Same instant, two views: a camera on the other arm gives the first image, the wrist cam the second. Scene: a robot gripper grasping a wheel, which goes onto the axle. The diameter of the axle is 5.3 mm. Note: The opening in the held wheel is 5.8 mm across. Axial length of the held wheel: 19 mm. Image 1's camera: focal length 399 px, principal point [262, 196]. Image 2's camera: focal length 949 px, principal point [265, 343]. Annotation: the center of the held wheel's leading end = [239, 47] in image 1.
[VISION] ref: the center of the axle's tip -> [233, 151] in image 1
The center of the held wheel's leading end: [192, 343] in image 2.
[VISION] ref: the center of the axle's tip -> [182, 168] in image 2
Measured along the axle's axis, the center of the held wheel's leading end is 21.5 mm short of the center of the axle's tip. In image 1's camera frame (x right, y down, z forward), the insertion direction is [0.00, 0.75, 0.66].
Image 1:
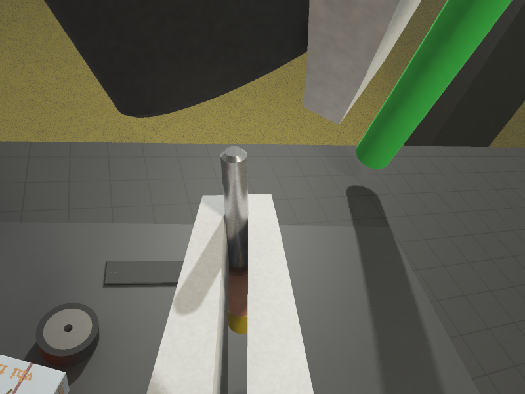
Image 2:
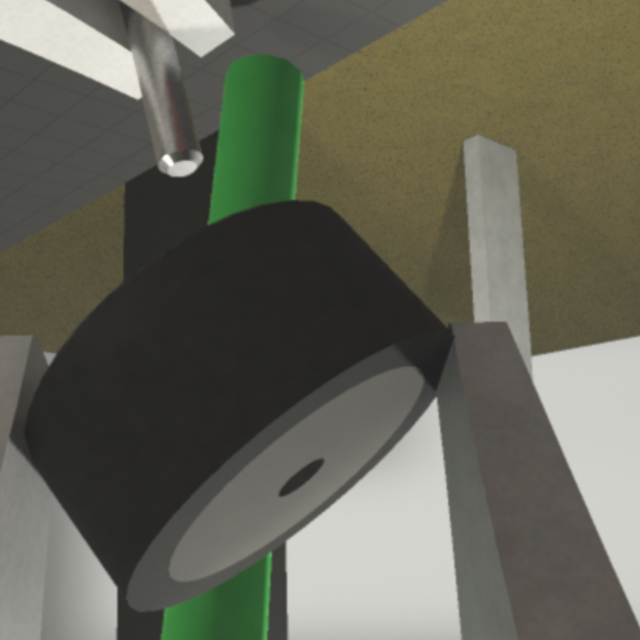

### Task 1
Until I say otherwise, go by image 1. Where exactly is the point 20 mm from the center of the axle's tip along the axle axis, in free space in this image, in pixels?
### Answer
[228, 49]
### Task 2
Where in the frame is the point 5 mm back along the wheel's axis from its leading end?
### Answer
[224, 15]
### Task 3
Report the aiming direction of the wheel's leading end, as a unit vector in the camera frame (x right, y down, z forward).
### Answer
[0.40, 0.76, 0.51]
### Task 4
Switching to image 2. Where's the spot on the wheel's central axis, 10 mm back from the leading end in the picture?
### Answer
[248, 412]
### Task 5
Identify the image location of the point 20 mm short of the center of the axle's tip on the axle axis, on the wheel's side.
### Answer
[221, 328]
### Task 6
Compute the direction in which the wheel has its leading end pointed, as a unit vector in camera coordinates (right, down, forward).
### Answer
[-0.60, -0.71, 0.36]
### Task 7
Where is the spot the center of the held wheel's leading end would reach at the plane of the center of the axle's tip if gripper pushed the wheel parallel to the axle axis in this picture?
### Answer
[151, 168]
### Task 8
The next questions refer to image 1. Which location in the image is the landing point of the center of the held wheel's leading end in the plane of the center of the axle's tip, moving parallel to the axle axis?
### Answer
[243, 160]
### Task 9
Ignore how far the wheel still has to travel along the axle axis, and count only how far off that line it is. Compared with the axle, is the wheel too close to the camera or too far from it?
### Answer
Too close
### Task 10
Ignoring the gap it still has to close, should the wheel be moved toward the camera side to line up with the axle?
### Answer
No
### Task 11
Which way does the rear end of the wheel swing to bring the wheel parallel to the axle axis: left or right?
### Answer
right
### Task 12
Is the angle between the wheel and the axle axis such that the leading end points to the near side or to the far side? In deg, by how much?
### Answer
9° to the near side
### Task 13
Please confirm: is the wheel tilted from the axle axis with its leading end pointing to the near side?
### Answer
yes
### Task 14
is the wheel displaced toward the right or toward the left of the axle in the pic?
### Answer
toward the right
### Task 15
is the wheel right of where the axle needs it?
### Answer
yes
